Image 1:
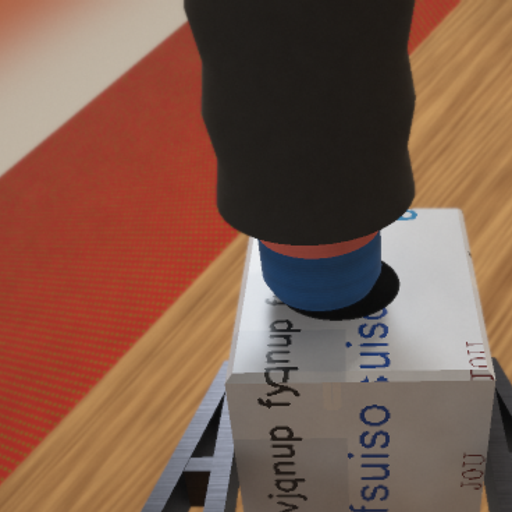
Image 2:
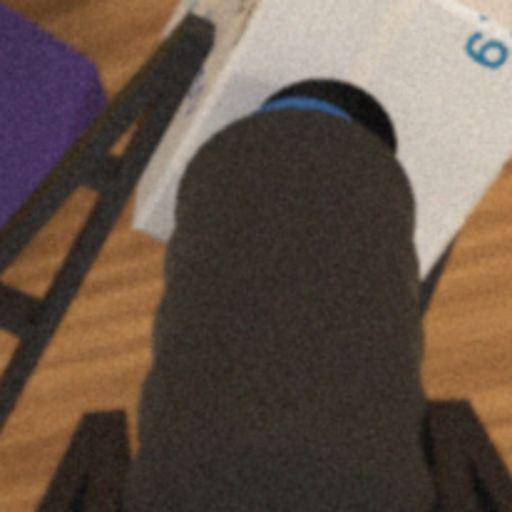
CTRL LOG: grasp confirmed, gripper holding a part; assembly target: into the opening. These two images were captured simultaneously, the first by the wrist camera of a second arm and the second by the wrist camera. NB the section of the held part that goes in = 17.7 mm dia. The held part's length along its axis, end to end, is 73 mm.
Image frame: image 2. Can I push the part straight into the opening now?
No. Shift the part 0.003 m to the right. Then guide it straight in.
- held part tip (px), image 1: (322, 279)
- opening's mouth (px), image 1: (338, 284)
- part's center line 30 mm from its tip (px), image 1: (307, 83)
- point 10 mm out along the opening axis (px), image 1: (336, 226)
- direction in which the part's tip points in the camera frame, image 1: [0.04, 0.75, 0.66]
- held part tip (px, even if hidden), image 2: (298, 157)
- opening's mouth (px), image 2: (321, 149)
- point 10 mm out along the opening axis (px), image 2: (322, 188)
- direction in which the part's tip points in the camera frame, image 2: [0.02, -0.61, 0.79]
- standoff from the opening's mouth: 0.002 m
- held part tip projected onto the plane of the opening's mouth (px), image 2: (298, 150)
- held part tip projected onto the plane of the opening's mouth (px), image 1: (323, 289)
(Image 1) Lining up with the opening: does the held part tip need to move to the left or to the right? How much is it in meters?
right, 0.002 m
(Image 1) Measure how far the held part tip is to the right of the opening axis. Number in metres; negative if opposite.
-0.002
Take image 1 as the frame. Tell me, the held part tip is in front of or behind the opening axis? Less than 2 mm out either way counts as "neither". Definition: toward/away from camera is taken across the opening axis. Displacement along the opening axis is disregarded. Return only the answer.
neither
